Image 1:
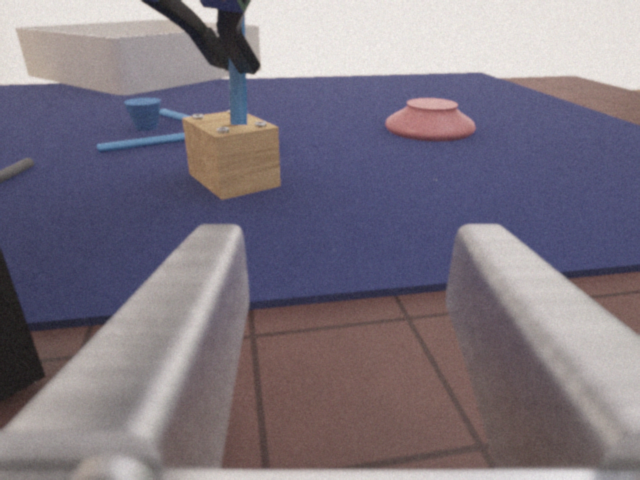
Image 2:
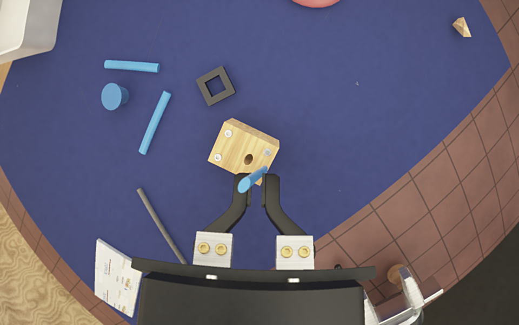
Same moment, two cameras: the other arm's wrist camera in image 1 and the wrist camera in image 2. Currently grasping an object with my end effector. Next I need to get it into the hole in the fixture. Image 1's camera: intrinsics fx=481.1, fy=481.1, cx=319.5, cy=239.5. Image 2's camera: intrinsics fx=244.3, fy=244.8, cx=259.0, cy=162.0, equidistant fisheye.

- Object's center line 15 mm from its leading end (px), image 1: [238, 86]
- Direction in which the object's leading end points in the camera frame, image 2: [0.16, -0.08, 0.98]
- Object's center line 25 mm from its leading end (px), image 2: [256, 175]
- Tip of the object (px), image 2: [263, 170]
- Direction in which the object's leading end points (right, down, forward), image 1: [-0.02, 0.96, 0.27]
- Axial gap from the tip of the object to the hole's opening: 2.8 mm

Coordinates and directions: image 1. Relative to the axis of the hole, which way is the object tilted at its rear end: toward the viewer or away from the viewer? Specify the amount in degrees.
12° away

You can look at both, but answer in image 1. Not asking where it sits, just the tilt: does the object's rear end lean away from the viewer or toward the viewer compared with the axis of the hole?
Away

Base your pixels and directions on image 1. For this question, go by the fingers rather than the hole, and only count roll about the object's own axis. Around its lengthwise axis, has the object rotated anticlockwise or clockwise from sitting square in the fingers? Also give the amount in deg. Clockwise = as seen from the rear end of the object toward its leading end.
29° clockwise
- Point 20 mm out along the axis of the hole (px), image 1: [226, 76]
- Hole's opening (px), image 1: [230, 125]
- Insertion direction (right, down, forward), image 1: [0.00, 0.88, 0.47]
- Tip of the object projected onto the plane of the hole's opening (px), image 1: [239, 131]
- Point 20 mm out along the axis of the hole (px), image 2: [244, 168]

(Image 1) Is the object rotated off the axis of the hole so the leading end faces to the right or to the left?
Left

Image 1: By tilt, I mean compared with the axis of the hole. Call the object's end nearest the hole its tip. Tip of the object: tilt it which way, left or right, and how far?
3° to the right

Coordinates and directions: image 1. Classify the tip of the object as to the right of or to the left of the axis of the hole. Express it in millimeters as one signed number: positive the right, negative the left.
3.5

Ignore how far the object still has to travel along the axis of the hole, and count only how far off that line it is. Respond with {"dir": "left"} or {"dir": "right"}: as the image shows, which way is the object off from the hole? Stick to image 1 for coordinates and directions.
{"dir": "right"}
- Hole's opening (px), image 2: [248, 159]

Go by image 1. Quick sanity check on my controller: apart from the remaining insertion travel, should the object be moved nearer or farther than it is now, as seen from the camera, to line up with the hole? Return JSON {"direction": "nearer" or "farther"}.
{"direction": "farther"}
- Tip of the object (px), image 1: [238, 124]
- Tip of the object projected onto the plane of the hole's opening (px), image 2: [263, 169]

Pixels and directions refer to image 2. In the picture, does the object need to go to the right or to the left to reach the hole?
It needs to go to the left.

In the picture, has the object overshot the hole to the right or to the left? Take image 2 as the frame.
It has overshot to the right.
